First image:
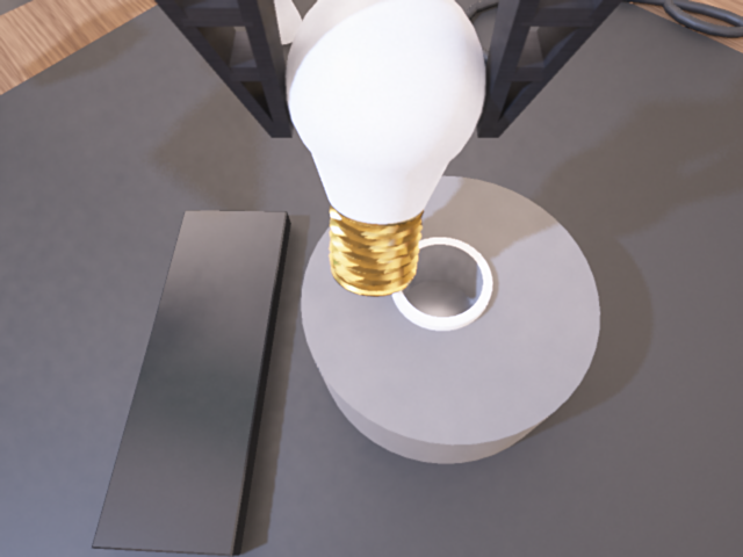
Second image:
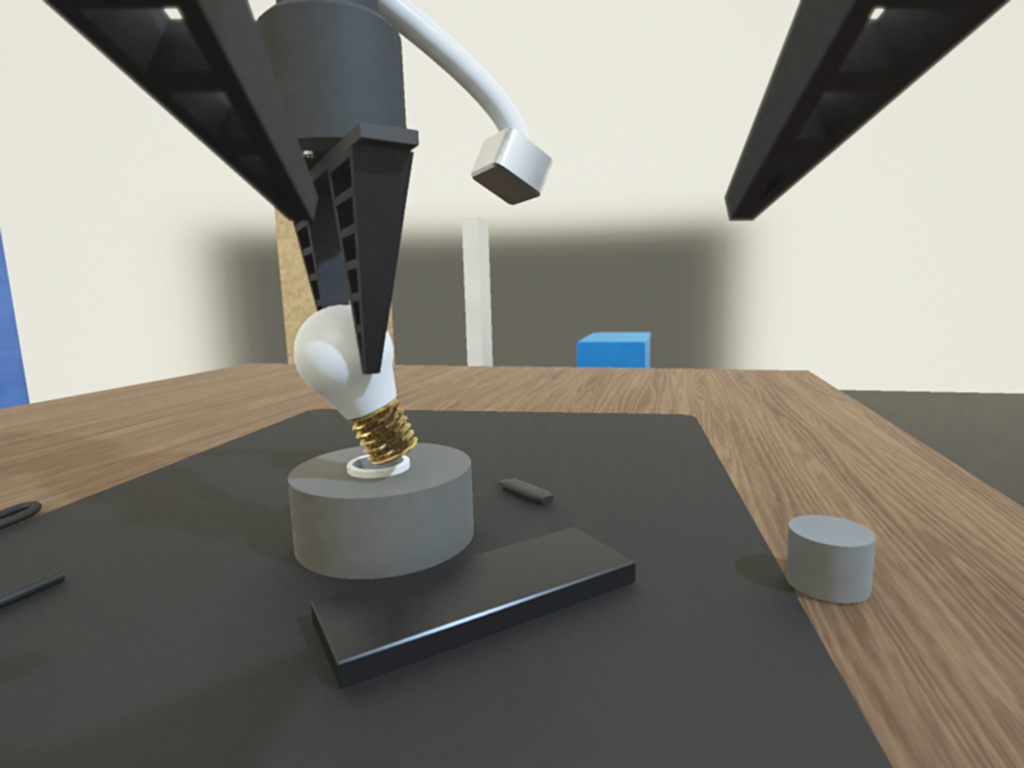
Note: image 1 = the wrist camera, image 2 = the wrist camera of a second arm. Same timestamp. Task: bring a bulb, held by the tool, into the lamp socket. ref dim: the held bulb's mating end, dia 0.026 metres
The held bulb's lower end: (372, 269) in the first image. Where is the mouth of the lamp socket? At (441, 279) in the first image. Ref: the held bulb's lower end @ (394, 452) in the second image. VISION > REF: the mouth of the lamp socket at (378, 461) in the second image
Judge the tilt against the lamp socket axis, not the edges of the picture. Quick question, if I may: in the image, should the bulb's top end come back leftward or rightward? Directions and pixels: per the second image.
It should come back 22° rightward.
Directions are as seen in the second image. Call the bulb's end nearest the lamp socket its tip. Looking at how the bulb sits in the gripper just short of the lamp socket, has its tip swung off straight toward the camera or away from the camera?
Its tip has swung 2° away from the camera.
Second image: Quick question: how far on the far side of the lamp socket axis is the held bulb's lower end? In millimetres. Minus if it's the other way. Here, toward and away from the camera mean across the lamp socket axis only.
-20
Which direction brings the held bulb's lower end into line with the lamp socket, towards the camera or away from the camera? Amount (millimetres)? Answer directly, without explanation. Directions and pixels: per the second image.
Away, 20 mm
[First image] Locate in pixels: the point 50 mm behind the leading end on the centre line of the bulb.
(384, 105)
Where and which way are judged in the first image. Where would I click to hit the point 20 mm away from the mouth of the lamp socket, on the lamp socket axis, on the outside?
(446, 246)
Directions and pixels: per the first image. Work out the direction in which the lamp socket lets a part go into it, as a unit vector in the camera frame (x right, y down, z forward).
[0.04, 0.46, 0.88]
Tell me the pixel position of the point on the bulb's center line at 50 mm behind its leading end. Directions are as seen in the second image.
(348, 361)
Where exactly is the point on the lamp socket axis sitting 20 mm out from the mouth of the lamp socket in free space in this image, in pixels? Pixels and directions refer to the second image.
(375, 424)
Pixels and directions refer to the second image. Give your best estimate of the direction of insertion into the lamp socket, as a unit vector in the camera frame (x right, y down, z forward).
[0.03, 0.99, 0.16]
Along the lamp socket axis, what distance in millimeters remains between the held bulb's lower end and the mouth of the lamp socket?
10 mm
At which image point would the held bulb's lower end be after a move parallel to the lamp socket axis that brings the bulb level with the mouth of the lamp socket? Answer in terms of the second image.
(395, 471)
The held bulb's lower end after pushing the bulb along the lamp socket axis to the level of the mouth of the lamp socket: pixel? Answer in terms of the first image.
(374, 284)
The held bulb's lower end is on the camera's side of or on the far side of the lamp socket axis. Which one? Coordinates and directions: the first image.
Camera's side
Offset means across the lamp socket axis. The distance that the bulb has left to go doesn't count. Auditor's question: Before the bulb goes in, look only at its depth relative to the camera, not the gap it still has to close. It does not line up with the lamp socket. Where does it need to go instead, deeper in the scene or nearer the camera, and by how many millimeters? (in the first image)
Deeper in the scene, 2 mm
